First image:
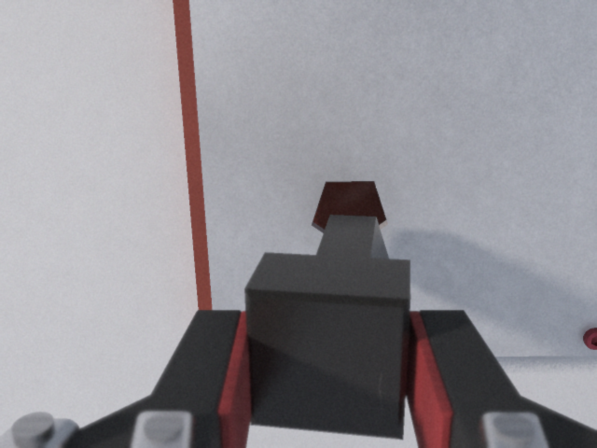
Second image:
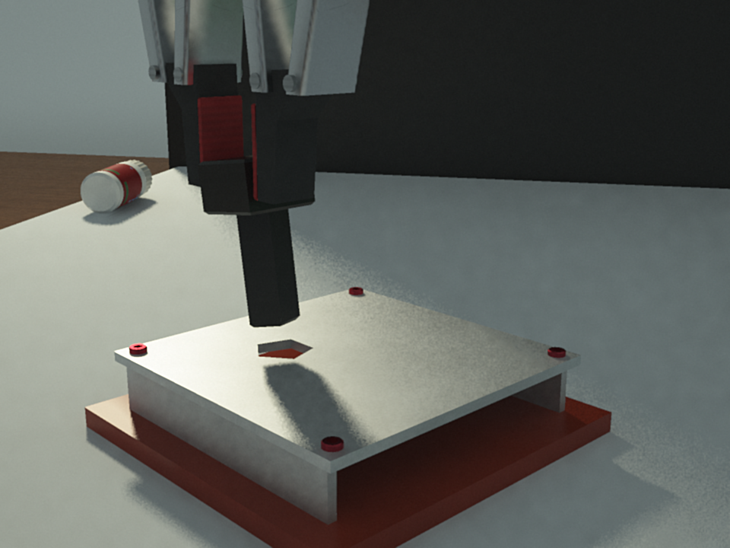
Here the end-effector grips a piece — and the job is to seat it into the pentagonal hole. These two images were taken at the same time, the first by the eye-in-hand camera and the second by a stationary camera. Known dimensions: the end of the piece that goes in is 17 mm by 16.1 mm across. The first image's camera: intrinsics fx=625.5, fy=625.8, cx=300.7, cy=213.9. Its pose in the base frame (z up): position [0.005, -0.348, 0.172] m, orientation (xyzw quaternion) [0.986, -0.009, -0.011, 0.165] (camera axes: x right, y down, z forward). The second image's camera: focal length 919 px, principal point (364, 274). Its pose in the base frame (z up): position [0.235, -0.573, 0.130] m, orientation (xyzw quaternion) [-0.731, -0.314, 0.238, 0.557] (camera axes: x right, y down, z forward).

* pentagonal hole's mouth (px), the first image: (349, 213)
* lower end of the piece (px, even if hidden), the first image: (352, 243)
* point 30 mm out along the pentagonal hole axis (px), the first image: (357, 261)
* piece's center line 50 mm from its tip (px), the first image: (327, 359)
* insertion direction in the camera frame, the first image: [0.02, -0.33, 0.95]
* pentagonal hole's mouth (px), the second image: (282, 349)
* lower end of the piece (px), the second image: (272, 322)
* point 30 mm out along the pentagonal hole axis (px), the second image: (280, 259)
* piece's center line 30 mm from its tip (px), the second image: (261, 229)
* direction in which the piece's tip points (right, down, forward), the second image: [0.10, 0.98, 0.17]
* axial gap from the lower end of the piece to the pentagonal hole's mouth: 10.1 mm
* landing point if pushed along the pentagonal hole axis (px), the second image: (273, 352)
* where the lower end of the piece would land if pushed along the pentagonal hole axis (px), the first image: (350, 228)

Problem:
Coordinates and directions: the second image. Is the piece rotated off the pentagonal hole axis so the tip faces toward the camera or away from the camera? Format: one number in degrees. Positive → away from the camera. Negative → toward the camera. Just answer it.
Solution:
-6

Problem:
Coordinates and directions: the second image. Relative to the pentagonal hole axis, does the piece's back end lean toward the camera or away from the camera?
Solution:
away

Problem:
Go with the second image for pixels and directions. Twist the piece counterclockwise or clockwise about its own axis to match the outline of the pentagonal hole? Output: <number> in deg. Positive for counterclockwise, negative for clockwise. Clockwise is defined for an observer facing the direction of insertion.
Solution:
1

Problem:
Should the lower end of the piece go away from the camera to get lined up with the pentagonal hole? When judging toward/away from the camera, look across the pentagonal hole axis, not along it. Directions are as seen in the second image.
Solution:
yes

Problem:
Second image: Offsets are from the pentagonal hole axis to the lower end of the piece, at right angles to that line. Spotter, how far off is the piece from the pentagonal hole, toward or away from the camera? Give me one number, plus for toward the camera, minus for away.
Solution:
+2.6 mm
